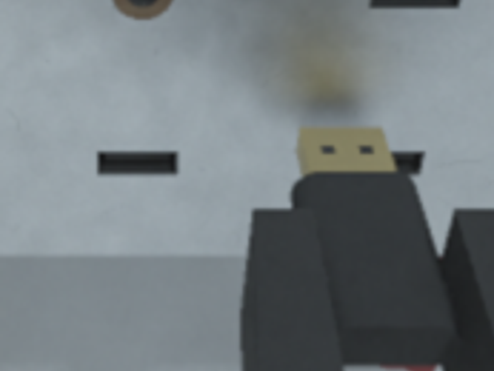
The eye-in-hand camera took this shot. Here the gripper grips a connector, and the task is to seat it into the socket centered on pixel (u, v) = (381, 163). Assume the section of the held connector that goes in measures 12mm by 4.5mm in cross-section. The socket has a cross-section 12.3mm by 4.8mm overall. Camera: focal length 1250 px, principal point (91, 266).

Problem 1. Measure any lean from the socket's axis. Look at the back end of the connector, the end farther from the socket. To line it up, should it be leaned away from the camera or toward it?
Away
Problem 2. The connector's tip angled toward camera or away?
away
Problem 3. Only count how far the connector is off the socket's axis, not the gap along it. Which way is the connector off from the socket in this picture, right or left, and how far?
Left, 5 mm
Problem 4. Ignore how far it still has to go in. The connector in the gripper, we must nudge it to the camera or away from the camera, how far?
Away from the camera, 10 mm.
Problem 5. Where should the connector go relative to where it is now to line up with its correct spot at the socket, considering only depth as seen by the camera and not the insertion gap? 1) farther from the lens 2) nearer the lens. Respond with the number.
1
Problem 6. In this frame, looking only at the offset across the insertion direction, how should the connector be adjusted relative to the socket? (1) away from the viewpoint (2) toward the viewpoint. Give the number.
1
